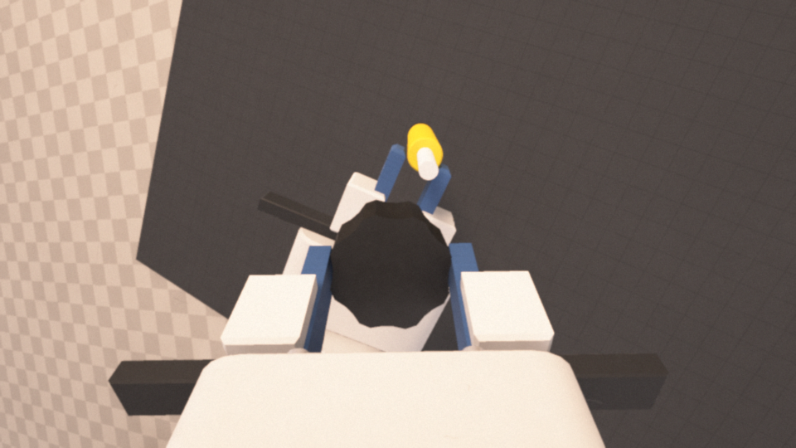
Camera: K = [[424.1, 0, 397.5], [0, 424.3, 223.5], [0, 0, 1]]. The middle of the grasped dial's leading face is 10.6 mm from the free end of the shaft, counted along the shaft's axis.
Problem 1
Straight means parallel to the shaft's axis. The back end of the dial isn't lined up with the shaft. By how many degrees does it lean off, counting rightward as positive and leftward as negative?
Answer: +4°
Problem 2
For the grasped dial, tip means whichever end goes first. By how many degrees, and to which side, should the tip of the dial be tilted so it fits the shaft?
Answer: 4° to the right
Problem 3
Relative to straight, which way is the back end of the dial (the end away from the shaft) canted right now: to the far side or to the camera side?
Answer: Camera side
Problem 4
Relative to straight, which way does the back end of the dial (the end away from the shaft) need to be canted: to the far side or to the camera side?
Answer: Far side
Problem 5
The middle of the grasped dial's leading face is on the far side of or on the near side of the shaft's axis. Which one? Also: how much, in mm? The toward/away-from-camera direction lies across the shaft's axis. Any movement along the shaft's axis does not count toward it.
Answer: 24.5 mm to the far side
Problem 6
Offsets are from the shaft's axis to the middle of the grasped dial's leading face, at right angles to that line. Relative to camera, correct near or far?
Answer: Near
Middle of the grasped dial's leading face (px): [389, 251]
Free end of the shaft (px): [428, 170]
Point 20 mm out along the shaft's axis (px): [431, 183]
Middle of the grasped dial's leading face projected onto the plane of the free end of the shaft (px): [391, 239]
